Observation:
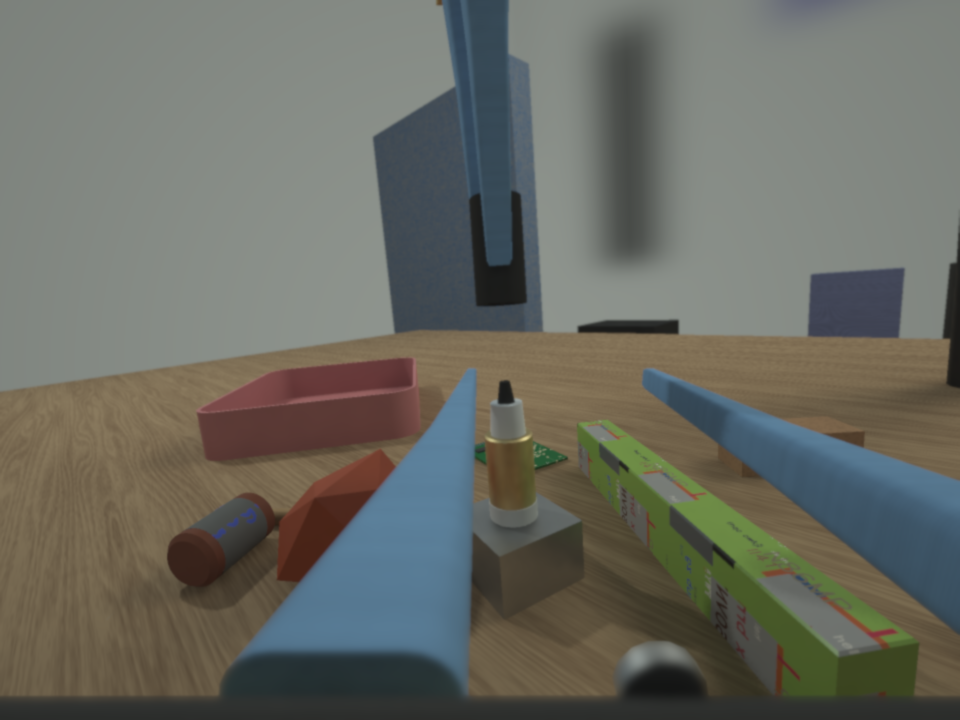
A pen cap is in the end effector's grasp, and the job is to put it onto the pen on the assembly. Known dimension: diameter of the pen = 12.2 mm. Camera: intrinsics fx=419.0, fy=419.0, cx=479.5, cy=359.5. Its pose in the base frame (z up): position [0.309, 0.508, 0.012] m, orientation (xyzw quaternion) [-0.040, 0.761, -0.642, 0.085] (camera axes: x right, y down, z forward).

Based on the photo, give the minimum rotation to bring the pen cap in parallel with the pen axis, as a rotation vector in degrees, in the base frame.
[-5, 0, 0]
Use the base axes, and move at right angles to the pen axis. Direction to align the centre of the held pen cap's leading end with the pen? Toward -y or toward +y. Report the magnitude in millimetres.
3 mm -y
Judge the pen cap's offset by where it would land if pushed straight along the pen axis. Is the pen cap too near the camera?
Yes
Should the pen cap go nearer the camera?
No
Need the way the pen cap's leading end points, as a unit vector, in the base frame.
[0.00, 0.09, -1.00]
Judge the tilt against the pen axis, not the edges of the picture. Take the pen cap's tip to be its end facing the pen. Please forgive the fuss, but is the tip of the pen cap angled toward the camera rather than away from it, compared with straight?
Yes
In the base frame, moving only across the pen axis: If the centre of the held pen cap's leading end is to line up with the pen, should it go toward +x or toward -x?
+x
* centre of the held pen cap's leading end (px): [501, 304]
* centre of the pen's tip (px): [504, 381]
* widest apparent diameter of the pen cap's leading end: 51 px
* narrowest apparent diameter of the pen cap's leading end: 3 px
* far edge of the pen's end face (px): [504, 380]
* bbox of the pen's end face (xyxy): [499, 380, 510, 382]
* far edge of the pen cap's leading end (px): [501, 305]
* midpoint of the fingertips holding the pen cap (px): [493, 267]
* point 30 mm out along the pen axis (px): [498, 292]
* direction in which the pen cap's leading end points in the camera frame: [0.07, 1.00, 0.07]
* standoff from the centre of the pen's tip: 26 mm
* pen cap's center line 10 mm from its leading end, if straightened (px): [499, 273]
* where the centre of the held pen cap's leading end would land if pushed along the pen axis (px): [506, 382]
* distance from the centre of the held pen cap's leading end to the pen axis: 3 mm
